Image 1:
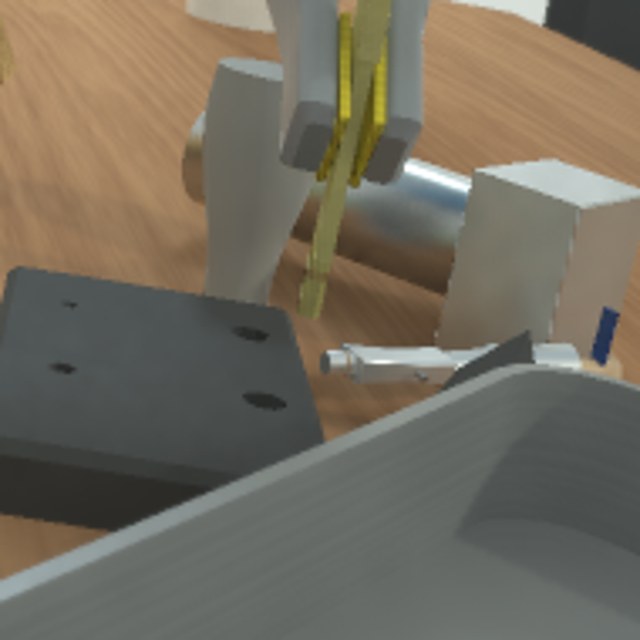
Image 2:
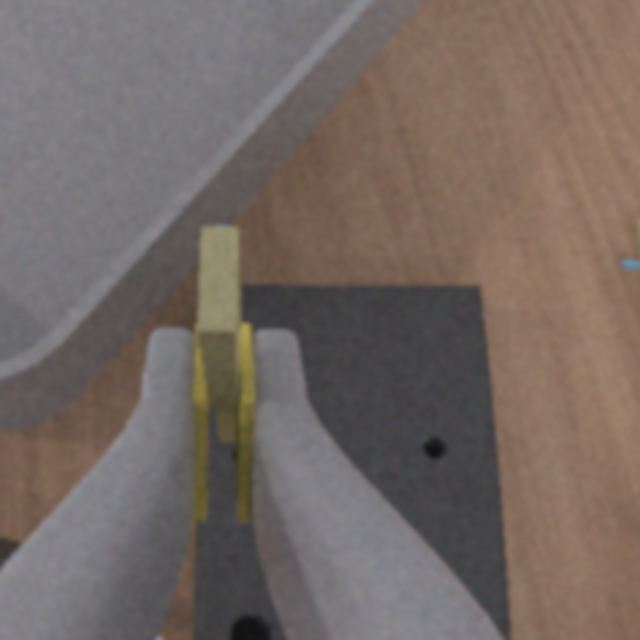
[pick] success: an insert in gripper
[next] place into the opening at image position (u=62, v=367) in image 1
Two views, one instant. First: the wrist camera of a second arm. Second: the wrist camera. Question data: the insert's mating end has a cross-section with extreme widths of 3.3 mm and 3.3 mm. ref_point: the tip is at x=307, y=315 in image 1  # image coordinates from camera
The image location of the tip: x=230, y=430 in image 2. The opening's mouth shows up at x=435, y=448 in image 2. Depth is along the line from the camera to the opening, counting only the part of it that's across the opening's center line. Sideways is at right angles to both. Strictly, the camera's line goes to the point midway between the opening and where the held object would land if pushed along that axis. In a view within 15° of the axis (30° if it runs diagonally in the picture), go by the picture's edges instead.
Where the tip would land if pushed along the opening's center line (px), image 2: x=228, y=455

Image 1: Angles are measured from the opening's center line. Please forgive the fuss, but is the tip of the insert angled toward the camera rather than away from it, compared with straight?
Yes
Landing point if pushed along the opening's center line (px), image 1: x=288, y=402
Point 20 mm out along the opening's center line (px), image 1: x=82, y=239
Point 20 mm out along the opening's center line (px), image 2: x=462, y=410
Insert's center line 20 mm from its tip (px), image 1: x=337, y=183

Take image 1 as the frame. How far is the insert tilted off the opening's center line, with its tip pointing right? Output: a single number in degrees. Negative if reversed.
-2

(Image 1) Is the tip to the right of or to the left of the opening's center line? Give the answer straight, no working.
Right

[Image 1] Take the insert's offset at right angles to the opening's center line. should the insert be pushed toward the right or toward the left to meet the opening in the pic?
toward the left
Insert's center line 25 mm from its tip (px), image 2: x=226, y=390
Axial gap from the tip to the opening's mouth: 14 mm

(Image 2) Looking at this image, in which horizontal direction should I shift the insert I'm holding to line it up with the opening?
To the right.

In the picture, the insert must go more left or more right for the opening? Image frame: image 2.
More right

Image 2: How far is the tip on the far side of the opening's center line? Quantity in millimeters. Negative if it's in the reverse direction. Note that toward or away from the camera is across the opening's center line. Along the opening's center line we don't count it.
-15

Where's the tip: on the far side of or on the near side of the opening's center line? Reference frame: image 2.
Near side
